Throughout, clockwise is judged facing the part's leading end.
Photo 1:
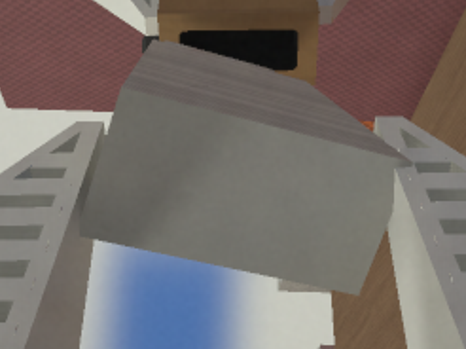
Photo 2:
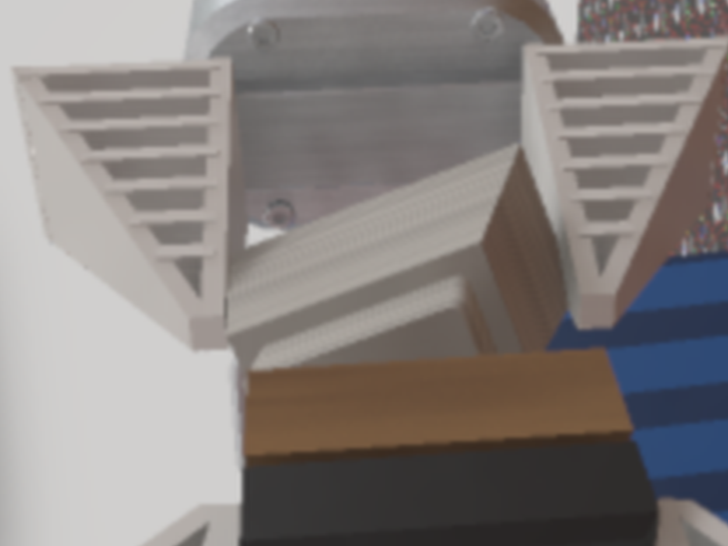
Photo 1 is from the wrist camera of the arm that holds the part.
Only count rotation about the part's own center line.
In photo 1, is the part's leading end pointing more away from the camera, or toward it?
Away
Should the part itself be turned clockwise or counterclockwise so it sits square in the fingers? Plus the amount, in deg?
Clockwise, 19.4°
